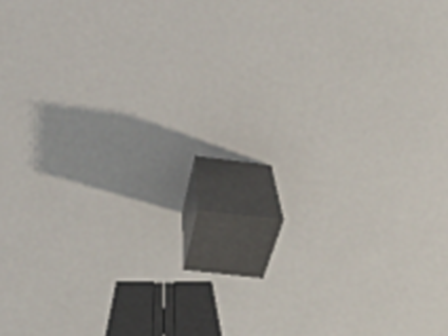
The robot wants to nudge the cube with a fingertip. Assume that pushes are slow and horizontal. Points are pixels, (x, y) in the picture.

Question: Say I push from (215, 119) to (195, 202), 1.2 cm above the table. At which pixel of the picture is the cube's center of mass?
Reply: (228, 216)

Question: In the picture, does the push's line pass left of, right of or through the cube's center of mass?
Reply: Left of it

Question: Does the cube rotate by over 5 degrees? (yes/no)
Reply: yes
